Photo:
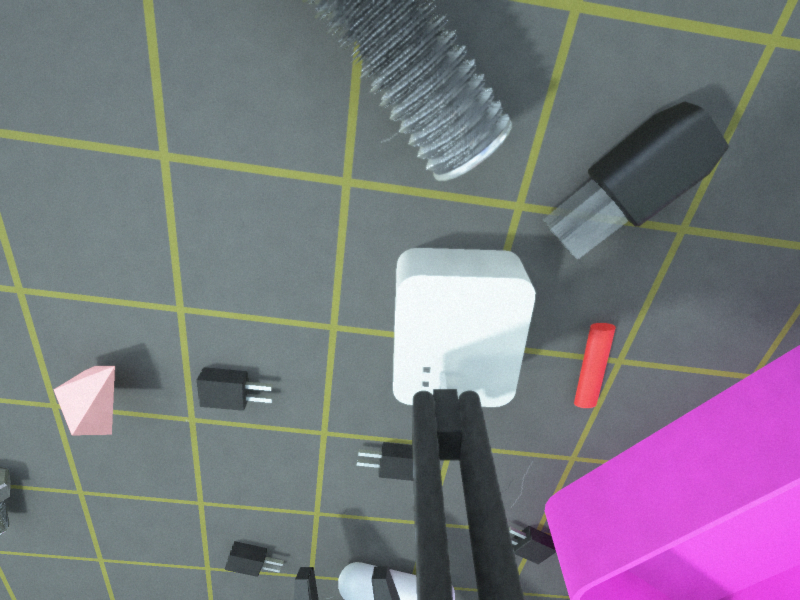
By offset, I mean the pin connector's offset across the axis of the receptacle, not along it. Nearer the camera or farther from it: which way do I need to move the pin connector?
Nearer the camera.
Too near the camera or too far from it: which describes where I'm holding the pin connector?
Too far from it.
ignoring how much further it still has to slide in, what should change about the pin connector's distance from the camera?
make it closer
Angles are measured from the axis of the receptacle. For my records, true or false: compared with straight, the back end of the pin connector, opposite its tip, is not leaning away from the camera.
False
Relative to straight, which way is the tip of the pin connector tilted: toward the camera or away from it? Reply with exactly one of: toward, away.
toward
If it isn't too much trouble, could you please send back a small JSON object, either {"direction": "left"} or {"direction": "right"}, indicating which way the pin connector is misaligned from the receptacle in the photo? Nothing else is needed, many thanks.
{"direction": "right"}
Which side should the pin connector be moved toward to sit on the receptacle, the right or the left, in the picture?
left
